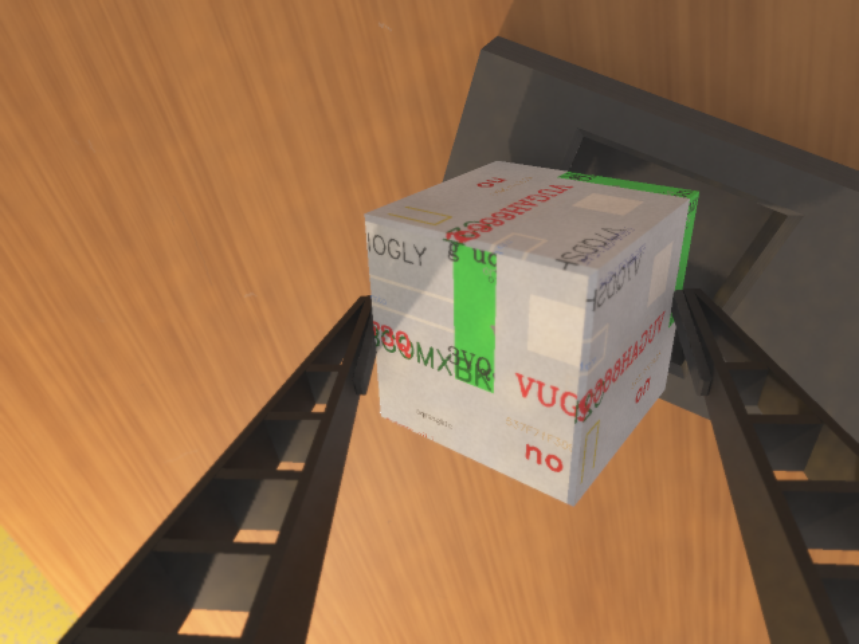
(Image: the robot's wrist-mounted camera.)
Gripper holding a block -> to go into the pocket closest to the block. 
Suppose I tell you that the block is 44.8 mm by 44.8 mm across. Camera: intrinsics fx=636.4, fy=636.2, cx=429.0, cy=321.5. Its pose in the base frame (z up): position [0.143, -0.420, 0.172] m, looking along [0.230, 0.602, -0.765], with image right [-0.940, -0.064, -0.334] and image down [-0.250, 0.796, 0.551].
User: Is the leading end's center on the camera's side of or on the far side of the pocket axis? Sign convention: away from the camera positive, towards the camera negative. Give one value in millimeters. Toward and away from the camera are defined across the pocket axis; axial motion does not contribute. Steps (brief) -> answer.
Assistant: Leading end at (581, 272), pocket at (635, 264)
Gap along the axis ≈ 10.5 mm
Pushed straight in, it lands at (588, 250)
Its miss has a component of 4.5 px towards the camera
Scale that way ≈ 3.76 px/mm
Offset = 4.5 / 3.76 = 1.2 mm
Answer: -1.2

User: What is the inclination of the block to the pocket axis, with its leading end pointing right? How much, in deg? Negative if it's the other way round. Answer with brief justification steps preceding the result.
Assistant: Leading end at (581, 272)
30 mm back along its center line: (511, 324)
If it were straight, that would be at (557, 350)
The difference has a component of 50.8 px left
At about 5.3 px/mm, that's 50.8 / 5.3 = 9.6 mm
Its tail end leans asin(9.6 / 30) = 19° that way, so its leading end points right
Answer: 19

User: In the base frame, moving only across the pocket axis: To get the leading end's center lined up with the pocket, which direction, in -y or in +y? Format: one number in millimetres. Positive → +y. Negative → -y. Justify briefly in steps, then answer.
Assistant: Move right ≈ 11.2 mm, along [-1.00, -0.03, 0.00]
Move away from the camera ≈ 1.2 mm, along [-0.03, 1.00, 0.00]
y: 11.2 × -0.03 + 1.2 × 1.0 = 0.9 mm
Answer: 0.9

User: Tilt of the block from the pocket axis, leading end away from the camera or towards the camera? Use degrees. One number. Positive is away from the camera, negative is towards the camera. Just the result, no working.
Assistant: 4

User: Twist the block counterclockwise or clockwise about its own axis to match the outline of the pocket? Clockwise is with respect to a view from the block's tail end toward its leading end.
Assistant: Clockwise

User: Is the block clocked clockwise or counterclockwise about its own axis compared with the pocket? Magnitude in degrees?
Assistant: Counterclockwise, 20 degrees

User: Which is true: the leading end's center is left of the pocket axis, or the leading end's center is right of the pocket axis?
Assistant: Left

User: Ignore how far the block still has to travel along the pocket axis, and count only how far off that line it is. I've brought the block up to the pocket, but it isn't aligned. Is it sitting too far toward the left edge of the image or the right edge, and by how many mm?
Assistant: The left edge, 11.2 mm

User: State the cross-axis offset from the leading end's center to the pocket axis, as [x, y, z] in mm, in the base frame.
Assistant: [-11.2, 0.9, 0.0]

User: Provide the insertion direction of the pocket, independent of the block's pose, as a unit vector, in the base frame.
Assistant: [0.00, 0.00, -1.00]

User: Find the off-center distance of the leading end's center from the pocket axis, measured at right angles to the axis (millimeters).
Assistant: 11.2 mm
